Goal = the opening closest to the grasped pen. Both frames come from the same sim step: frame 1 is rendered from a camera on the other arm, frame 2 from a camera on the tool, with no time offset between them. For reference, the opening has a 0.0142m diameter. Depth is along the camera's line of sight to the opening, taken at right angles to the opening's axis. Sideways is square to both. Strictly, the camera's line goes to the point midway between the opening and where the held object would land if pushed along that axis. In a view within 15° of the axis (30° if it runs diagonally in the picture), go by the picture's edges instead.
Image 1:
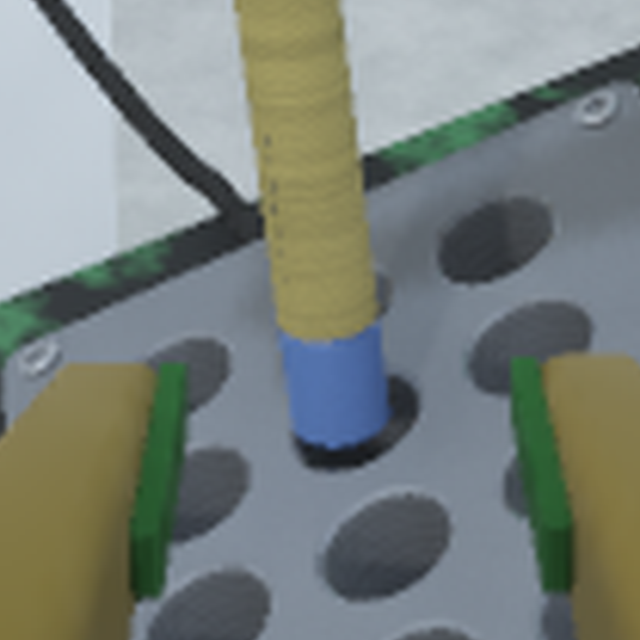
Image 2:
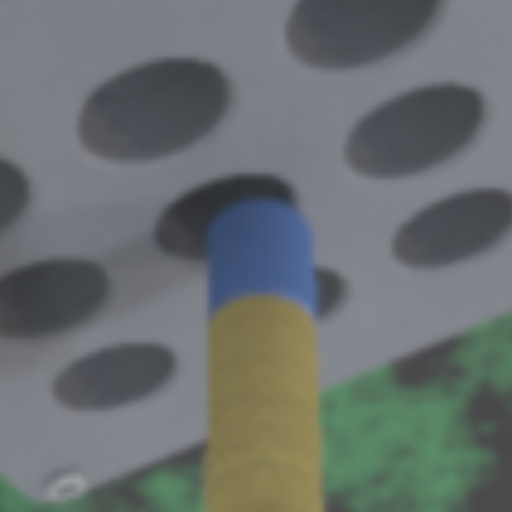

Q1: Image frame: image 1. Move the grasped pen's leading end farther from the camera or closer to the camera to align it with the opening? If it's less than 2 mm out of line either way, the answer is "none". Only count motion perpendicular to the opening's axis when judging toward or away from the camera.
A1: farther

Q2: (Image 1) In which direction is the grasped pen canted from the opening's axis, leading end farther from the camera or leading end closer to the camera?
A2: closer

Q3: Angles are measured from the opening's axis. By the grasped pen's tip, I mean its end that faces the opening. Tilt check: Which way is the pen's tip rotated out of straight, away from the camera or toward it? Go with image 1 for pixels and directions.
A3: The tip is rotated 6° toward the camera.

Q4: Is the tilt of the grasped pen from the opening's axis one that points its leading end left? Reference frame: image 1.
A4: yes

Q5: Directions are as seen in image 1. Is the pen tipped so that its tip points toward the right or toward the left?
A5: Its tip points toward the left.

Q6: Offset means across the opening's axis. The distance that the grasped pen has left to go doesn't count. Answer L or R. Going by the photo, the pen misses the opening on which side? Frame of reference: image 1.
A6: L

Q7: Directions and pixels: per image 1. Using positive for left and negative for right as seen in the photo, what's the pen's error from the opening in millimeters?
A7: +1.9 mm

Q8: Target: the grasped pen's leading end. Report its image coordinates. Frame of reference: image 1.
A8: [342, 427]

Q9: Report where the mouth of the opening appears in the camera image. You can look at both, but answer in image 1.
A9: [356, 418]

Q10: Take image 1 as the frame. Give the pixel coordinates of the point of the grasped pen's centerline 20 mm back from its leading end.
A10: [320, 260]

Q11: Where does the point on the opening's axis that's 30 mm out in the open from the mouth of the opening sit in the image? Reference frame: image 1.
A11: [238, 217]

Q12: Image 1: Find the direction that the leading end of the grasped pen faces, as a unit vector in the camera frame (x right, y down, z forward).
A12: [0.11, 0.90, 0.42]

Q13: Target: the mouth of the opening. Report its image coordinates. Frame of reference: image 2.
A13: [225, 223]

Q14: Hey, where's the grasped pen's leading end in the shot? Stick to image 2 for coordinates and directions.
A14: [260, 234]

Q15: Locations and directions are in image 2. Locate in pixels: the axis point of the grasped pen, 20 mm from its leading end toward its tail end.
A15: [262, 388]

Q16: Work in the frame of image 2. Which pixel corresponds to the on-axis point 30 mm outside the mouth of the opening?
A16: [312, 493]

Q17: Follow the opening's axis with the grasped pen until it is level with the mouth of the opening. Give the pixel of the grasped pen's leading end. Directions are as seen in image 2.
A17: [254, 217]

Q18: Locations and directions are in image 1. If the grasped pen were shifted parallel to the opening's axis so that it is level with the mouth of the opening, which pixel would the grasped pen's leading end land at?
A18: [349, 439]
